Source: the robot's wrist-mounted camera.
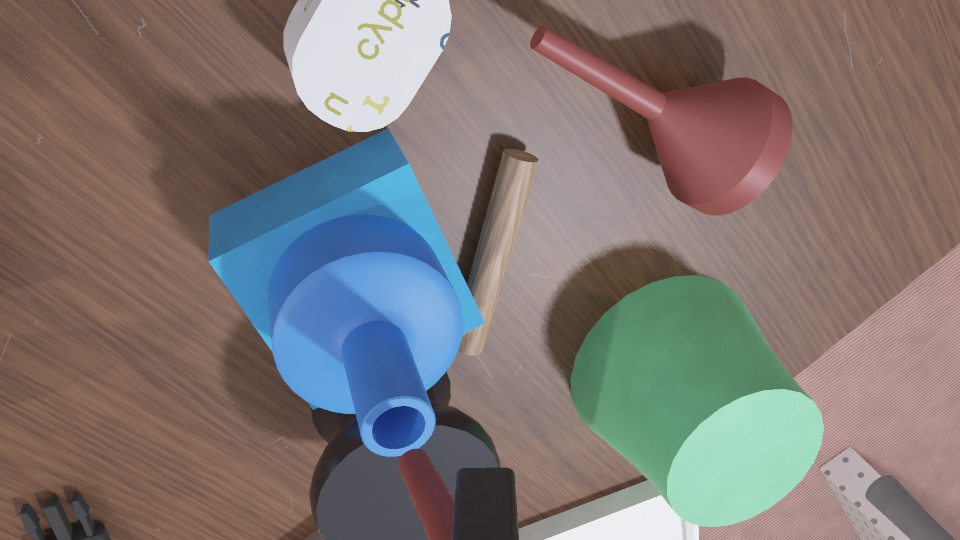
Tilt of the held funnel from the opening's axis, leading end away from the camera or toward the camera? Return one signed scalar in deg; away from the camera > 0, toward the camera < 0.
9

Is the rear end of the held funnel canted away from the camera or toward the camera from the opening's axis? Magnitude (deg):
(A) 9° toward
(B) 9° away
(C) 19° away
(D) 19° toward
A

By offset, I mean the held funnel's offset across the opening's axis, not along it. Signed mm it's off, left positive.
-0.9 mm

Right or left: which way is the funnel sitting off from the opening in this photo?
right

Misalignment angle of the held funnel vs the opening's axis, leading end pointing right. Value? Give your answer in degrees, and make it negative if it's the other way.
-5

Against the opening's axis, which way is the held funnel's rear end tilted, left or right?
Right

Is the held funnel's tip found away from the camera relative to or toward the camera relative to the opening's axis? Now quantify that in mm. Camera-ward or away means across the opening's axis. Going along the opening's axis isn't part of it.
Away, 1.0 mm

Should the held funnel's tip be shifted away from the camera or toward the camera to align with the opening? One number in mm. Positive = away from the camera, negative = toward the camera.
-1.0

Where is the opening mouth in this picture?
(398, 427)

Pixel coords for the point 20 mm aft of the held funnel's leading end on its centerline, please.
(439, 513)

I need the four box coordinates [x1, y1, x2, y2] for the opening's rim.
[372, 406, 425, 449]

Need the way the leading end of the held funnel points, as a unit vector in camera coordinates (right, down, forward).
[-0.35, -0.30, 0.89]

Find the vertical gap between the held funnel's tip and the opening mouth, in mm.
11.8 mm

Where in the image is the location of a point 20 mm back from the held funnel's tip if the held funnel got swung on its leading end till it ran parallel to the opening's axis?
(434, 528)

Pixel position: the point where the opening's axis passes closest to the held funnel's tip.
(409, 461)

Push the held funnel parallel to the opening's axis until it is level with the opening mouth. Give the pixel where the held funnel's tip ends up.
(403, 429)
